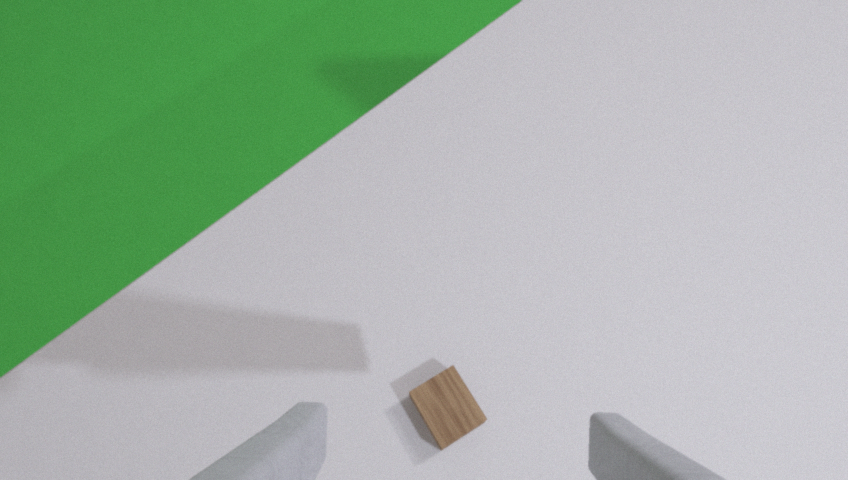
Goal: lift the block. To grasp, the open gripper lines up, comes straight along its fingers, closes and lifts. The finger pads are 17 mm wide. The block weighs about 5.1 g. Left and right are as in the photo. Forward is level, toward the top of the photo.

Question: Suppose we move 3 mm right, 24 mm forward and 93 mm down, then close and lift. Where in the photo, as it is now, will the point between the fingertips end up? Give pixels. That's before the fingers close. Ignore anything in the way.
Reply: [449, 403]

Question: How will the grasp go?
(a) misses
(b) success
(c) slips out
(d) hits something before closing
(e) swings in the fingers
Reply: c

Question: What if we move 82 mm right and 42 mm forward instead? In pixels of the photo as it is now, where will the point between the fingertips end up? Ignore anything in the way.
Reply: [718, 296]

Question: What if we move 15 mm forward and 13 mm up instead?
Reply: [459, 373]

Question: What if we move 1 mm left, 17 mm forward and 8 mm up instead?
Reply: [453, 371]

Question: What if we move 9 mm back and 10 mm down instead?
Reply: [456, 476]

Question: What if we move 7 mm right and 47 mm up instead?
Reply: [506, 412]

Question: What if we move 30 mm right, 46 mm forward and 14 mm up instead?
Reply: [560, 265]

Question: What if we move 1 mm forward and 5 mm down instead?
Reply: [456, 436]
